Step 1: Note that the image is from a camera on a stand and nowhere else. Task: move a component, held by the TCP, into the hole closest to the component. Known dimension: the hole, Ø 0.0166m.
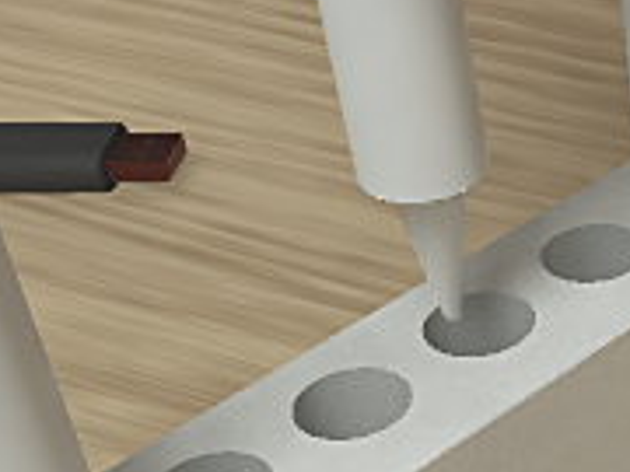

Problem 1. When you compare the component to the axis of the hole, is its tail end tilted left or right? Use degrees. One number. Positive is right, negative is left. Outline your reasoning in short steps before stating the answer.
Tip at (452, 316)
30 mm back along its center line: (416, 133)
If it were straight, that would be at (416, 133)
The difference has a component of 0.0 px left
At about 7.58 px/mm, that's 0.0 / 7.58 = 0.0 mm
Its tail end leans asin(0.0 / 30) = 0° that way
Answer: 0

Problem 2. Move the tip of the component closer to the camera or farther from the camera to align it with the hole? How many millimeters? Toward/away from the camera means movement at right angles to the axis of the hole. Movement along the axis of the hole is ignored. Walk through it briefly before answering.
Tip at (452, 316), hole at (479, 323)
Gap along the axis ≈ 2.6 mm
Pushed straight in, it lands at (455, 330)
Its miss has a component of 2.7 px closer to the camera
Scale that way ≈ 3.87 px/mm
Offset = 2.7 / 3.87 = 0.7 mm
Answer: Farther, 0.7 mm

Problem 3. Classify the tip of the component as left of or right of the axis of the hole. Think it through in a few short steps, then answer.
Tip at (452, 316), hole at (479, 323)
Gap along the axis ≈ 2.6 mm
Pushed straight in, it lands at (455, 330)
Its miss has a component of 24.4 px left
Scale that way ≈ 6.97 px/mm
Offset = 24.4 / 6.97 = 3.5 mm
Answer: Left
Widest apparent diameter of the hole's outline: 115 px
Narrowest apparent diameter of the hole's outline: 64 px
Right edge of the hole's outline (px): (535, 314)
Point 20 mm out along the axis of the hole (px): (457, 206)
